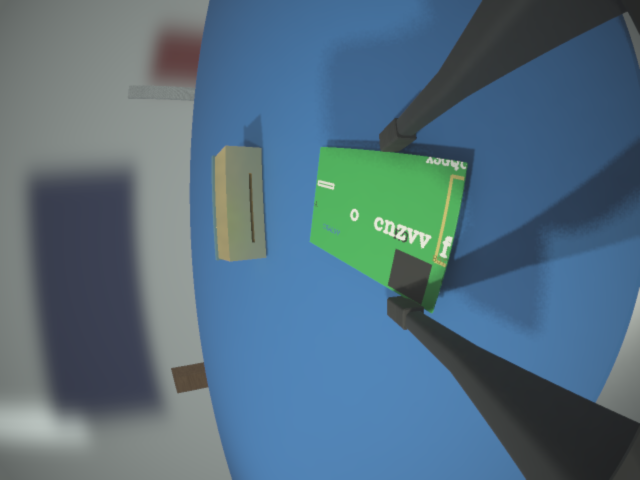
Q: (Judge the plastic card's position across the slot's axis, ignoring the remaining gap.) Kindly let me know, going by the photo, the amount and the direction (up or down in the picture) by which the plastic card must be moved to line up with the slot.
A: Up, 2.3 mm

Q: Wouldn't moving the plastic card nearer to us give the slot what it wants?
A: Yes

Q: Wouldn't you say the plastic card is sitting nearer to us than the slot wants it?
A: No

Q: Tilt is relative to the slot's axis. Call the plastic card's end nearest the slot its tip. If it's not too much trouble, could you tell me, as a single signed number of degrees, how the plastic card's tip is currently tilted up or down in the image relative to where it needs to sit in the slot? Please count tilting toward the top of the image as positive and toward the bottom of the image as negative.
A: +16°

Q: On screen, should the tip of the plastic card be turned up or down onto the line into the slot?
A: down

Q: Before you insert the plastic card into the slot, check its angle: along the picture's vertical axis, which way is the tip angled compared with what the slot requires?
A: Up
